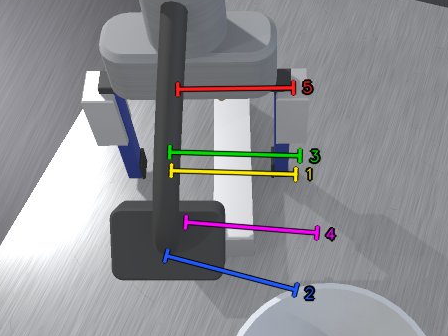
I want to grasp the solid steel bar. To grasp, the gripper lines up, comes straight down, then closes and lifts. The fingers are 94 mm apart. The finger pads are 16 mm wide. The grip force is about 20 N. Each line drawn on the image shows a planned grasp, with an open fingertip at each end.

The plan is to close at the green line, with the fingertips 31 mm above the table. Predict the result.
The fingers miss it, and close on air.
